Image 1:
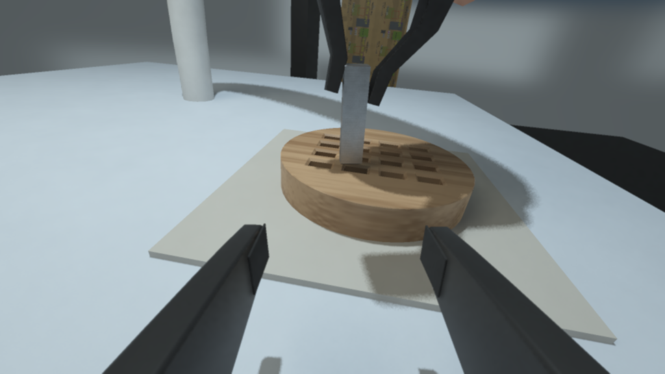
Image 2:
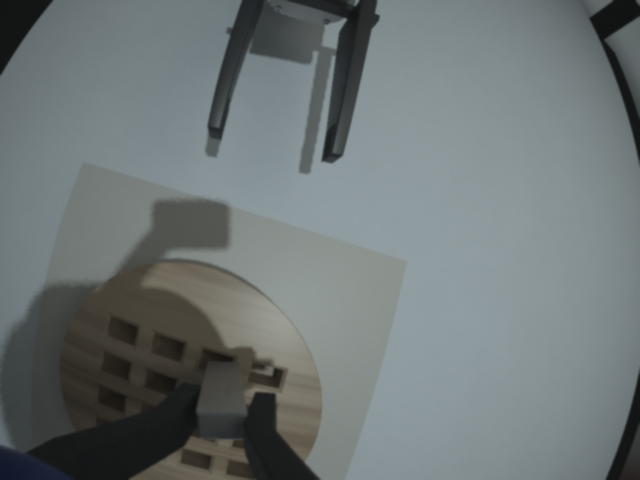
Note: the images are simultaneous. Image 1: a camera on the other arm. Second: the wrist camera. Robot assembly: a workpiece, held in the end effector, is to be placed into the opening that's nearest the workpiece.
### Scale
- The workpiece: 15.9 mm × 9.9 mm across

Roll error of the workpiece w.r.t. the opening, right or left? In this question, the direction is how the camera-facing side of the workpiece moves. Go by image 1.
right
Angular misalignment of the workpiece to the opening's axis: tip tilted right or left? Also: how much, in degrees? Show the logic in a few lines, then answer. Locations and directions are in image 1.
Tip at (350, 161)
50 mm back along its center line: (354, 92)
If it were straight, that would be at (359, 92)
The difference has a component of 4.2 px left
At about 1.53 px/mm, that's 4.2 / 1.53 = 2.7 mm
Its back end leans asin(2.7 / 50) = 3° that way, so its tip points right
=> right, 3 degrees
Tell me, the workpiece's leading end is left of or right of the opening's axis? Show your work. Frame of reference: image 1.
Tip at (350, 161), opening at (356, 168)
Gap along the axis ≈ 4.1 mm
Pushed straight in, it lands at (349, 166)
Its miss has a component of 6.6 px left
Scale that way ≈ 1.33 px/mm
Offset = 6.6 / 1.33 = 5.0 mm
=> left
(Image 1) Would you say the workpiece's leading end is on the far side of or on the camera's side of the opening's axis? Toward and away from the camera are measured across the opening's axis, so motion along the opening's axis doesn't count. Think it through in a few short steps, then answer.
Image 1: tip at (350, 161), opening at (356, 168)
Image 2: tip at (223, 370), opening at (215, 363)
Let g be the gap along the axis, d the offset away from image 1's camera, and s the offset to the right in image 1
s ≈ -5.0 mm
In image 1 it looks 4.3 mm out along the axis: 0.91 g + 0.42 d + 0.01 s = 4.3
In image 2 it looks 1.7 mm out along the axis: 0.28 g + 0.95 d + 0.14 s = 1.7
Solving: g = 4.2 mm, d = 1.3 mm
=> far side
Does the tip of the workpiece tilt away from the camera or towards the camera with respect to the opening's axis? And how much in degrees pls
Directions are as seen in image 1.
away, 1 degree
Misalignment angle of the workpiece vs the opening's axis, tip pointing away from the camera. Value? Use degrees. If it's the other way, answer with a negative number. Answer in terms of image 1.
1
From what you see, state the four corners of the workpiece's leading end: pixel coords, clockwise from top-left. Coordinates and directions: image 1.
(340, 159), (358, 159), (360, 164), (341, 164)
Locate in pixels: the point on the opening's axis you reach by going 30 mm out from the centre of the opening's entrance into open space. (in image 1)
(361, 129)
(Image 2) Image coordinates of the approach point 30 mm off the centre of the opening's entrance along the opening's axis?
(209, 381)
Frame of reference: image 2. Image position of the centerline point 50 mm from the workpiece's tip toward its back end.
(222, 407)
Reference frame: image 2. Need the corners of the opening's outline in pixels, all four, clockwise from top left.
(202, 349), (234, 358), (229, 378), (197, 369)
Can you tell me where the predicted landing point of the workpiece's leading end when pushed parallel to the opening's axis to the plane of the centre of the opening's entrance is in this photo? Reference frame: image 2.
(224, 368)
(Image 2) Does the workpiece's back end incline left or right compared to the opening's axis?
right
